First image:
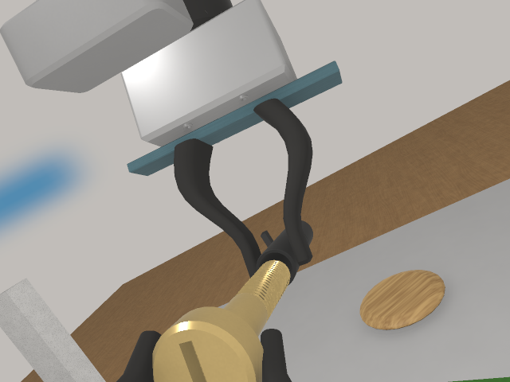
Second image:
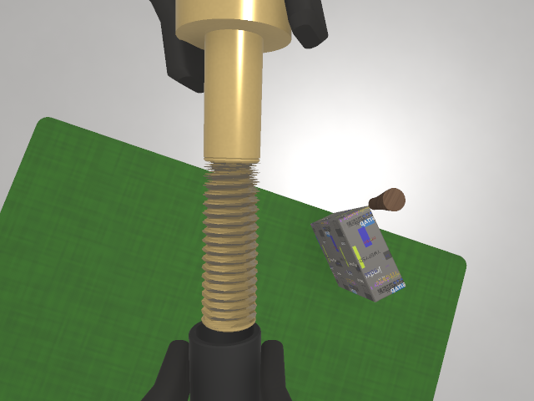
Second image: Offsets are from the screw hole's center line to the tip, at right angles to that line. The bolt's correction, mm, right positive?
-1.1 mm

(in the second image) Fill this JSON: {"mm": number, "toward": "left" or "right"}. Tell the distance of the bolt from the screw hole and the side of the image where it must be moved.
{"mm": 1.1, "toward": "left"}

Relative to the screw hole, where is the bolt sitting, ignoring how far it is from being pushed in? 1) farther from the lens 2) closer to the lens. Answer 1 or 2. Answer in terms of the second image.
1
